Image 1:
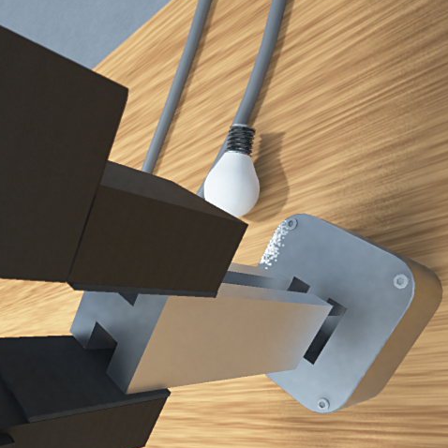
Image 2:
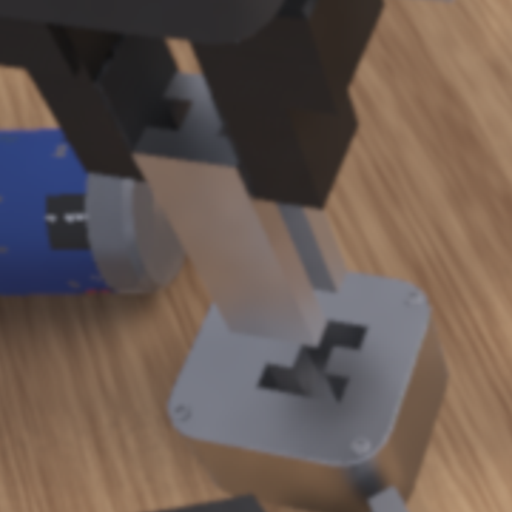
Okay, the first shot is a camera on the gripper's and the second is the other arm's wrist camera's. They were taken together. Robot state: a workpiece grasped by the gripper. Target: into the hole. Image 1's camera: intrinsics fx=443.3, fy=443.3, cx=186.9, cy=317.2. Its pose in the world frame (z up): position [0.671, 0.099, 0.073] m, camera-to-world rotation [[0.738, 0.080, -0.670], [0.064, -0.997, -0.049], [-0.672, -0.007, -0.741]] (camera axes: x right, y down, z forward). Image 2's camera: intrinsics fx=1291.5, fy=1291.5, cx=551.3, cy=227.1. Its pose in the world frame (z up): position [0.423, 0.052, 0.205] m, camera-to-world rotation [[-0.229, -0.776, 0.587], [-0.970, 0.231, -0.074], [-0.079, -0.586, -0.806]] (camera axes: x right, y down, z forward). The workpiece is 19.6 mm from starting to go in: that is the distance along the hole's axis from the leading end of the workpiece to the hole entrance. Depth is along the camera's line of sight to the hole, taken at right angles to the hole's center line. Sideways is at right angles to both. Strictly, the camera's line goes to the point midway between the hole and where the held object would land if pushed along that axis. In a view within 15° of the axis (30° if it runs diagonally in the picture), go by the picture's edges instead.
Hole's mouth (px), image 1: (303, 319)
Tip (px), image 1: (285, 318)
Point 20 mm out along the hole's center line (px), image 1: (272, 319)
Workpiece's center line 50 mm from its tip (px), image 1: (169, 315)
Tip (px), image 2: (289, 300)
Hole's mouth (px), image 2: (313, 356)
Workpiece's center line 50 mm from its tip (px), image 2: (228, 167)
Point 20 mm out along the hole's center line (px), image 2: (293, 313)
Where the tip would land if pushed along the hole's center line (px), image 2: (308, 343)
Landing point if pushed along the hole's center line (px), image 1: (315, 319)
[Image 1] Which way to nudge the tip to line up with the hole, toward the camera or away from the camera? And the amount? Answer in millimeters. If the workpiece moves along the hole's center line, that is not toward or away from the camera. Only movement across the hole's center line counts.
Away, 4.1 mm
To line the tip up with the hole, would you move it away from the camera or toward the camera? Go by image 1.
Away
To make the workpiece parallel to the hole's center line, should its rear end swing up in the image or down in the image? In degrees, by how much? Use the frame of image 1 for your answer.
Down, 1°
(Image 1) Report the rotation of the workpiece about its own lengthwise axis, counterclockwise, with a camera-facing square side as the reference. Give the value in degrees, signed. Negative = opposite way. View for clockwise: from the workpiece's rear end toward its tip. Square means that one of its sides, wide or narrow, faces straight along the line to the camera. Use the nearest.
-30
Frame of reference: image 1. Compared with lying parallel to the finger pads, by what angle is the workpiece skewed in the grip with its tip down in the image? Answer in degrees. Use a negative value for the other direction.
1
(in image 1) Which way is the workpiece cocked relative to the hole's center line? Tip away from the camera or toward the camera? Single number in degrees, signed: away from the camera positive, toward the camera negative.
1
